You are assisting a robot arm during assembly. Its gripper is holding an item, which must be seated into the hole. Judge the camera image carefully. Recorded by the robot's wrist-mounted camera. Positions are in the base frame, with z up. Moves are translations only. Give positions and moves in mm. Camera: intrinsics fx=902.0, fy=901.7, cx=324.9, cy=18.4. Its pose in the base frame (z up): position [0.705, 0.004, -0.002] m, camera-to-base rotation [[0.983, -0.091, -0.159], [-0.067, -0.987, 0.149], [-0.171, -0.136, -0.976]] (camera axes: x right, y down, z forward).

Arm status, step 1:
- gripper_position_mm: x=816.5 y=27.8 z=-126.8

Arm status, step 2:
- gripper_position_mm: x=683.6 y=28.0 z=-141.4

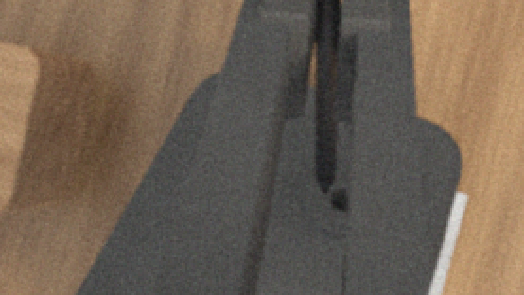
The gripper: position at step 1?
x=816.5 y=27.8 z=-126.8
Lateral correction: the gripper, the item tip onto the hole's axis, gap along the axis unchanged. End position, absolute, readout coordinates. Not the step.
x=687.1 y=28.2 z=-142.5
